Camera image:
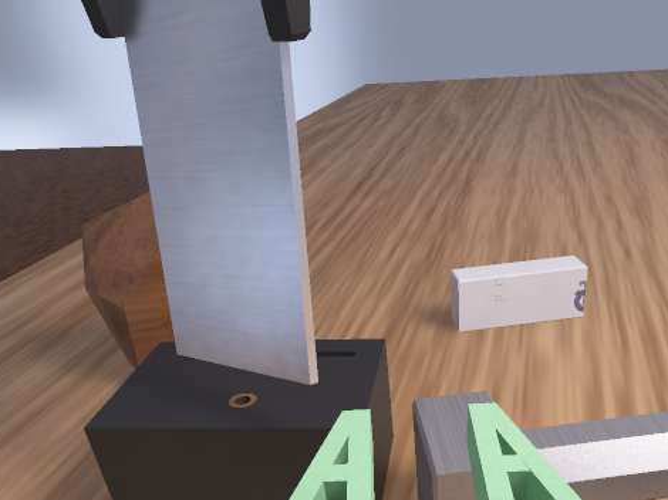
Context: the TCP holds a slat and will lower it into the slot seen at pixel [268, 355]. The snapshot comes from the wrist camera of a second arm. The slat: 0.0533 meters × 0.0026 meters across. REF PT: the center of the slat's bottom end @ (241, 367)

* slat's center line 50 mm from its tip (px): (214, 156)
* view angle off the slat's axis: 75°
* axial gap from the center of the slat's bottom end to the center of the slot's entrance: 11.9 mm
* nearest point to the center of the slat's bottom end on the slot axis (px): (261, 319)
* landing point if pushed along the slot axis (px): (250, 407)
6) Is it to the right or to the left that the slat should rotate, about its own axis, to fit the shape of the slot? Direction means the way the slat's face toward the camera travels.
right
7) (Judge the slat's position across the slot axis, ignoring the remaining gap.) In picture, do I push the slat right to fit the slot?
Yes
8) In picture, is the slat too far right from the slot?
No
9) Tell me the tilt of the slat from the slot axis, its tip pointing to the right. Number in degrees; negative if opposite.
-5
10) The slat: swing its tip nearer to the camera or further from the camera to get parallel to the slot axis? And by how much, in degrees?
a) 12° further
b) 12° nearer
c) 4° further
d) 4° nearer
a
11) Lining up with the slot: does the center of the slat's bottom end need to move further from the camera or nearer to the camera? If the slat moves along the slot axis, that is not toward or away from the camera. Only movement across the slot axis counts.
further
